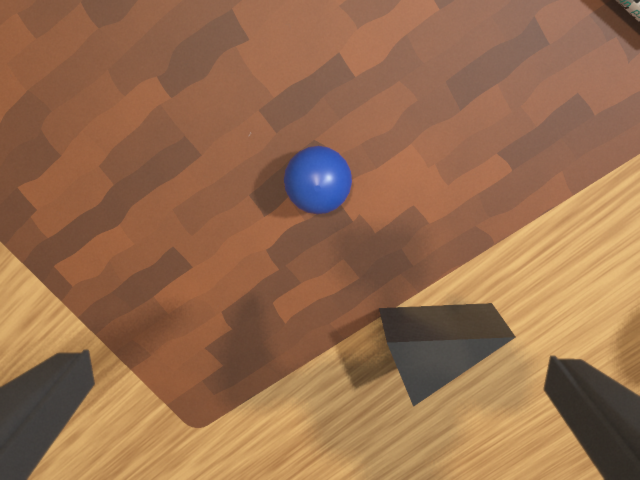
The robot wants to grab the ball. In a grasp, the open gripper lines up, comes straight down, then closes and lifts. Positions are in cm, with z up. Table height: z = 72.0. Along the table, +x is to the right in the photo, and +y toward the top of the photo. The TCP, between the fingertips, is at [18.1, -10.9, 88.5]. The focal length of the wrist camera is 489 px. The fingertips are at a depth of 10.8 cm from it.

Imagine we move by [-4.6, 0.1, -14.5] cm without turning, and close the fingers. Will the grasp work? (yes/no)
no

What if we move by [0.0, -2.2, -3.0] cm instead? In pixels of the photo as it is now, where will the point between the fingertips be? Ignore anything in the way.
[319, 373]

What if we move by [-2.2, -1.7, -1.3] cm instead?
[235, 396]
